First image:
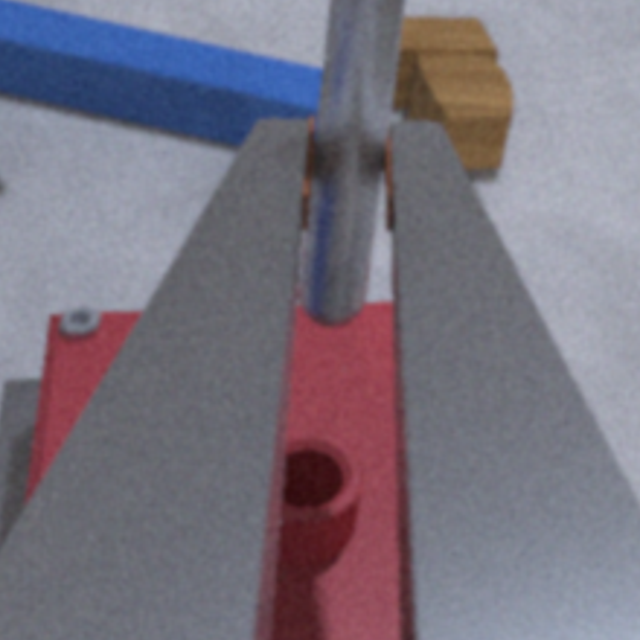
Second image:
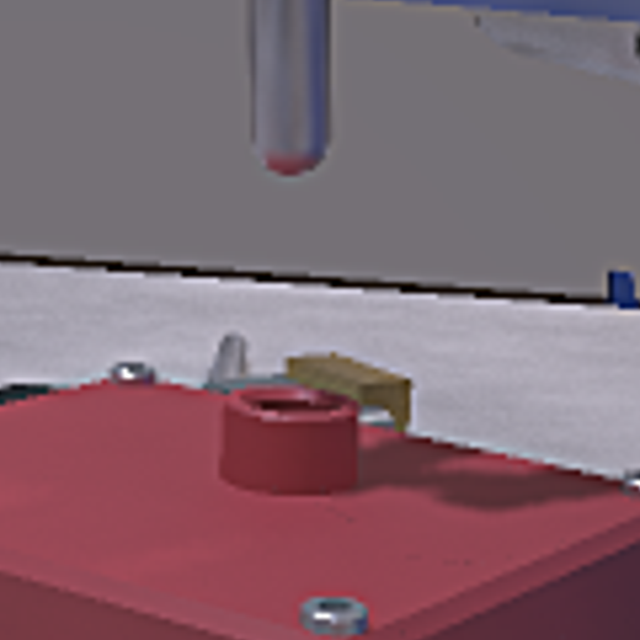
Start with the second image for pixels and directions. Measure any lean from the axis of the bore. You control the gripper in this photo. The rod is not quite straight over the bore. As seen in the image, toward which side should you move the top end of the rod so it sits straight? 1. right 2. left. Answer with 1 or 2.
1
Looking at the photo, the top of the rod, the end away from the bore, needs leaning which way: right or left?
right
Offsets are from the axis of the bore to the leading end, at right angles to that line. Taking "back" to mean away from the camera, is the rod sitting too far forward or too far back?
too far forward
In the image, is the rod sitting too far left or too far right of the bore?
Left
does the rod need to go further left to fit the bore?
no
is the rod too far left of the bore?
yes
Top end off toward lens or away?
toward
